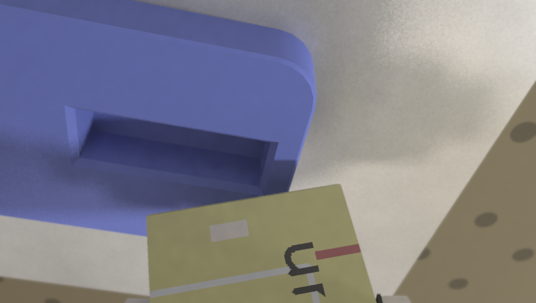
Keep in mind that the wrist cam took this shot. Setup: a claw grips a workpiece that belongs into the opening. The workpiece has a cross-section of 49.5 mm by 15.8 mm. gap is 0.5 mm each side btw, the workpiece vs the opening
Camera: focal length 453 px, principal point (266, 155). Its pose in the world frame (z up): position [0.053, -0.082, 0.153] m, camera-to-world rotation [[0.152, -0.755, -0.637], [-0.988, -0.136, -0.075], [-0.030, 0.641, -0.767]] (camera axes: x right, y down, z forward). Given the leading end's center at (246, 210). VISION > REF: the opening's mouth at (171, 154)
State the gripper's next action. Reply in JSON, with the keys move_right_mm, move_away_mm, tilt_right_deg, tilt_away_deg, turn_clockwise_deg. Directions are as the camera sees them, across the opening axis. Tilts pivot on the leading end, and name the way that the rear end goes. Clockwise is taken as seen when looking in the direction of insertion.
{"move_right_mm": -22.2, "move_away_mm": -7.0, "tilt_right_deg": -15, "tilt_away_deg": -16, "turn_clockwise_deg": 13}
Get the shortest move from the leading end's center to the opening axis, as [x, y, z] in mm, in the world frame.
[8.3, 21.7, 0.0]
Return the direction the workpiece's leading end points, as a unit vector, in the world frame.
[0.28, 0.25, -0.93]
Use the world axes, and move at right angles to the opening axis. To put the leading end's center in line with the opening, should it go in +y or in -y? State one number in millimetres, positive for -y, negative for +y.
-21.7
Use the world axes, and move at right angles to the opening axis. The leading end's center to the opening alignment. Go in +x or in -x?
+x
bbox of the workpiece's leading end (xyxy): [149, 183, 337, 236]
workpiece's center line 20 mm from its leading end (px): (258, 284)
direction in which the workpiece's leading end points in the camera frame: [-0.18, -0.84, 0.52]
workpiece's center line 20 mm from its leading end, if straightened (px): (240, 273)
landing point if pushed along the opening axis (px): (248, 187)
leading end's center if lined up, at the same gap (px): (164, 177)
